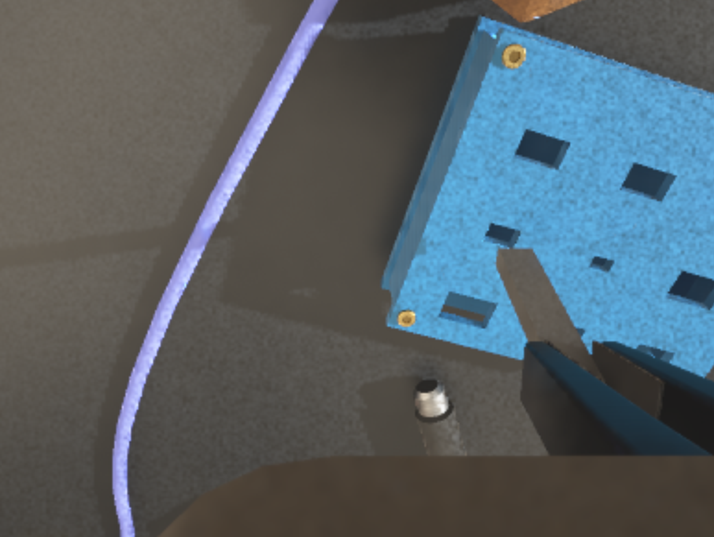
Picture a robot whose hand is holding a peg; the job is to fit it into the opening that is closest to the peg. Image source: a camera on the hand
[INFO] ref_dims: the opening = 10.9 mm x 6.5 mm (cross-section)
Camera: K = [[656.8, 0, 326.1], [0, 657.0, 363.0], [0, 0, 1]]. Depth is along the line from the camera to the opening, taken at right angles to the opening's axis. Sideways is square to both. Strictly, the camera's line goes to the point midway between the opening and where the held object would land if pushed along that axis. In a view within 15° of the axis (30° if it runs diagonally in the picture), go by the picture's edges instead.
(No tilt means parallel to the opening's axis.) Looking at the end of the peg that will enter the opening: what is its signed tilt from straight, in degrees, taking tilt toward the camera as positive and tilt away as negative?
2°
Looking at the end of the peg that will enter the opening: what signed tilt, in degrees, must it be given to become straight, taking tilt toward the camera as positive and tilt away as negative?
-2°
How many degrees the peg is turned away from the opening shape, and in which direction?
16° counterclockwise
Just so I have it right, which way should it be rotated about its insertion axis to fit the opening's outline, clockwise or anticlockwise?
Clockwise
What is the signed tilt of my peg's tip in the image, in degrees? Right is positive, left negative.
2°
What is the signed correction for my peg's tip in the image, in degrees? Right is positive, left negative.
-2°
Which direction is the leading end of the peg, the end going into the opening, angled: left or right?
right
